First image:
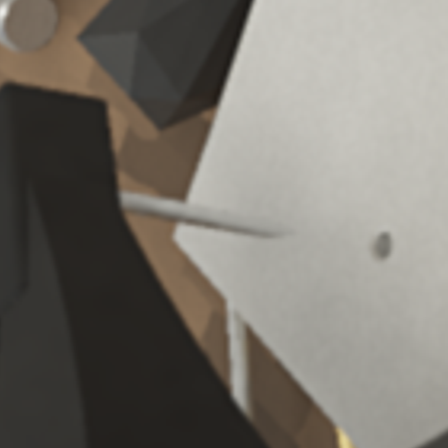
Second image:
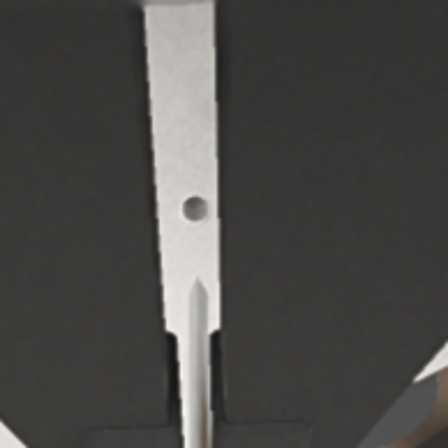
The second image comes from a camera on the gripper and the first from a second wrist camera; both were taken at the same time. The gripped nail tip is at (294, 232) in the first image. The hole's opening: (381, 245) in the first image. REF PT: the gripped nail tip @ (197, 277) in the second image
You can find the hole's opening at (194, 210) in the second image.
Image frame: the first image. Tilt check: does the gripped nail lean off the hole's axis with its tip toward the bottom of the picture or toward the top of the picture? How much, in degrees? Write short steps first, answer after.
Tip at (294, 232)
10 mm back along its center line: (209, 218)
If it were straight, that would be at (210, 230)
The difference has a component of 12.6 px toward the top of the picture
At about 10.67 px/mm, that's 12.6 / 10.67 = 1.2 mm
Its tail end leans asin(1.2 / 10) = 7° that way, so its tip points toward the bottom of the picture
So: 7 degrees down

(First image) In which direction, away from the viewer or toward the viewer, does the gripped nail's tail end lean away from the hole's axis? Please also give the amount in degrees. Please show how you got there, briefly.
Tip at (294, 232)
10 mm back along its center line: (209, 218)
If it were straight, that would be at (210, 230)
The difference has a component of 2.3 px away from the viewer
At about 6.05 px/mm, that's 2.3 / 6.05 = 0.4 mm
Its tail end leans asin(0.4 / 10) = 2° that way, so its tip points toward the viewer
So: 2 degrees away
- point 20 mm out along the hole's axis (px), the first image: (221, 243)
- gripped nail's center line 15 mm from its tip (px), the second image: (199, 385)
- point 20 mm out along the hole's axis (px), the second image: (200, 317)
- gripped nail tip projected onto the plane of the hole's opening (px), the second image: (195, 222)
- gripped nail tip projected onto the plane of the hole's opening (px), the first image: (377, 233)
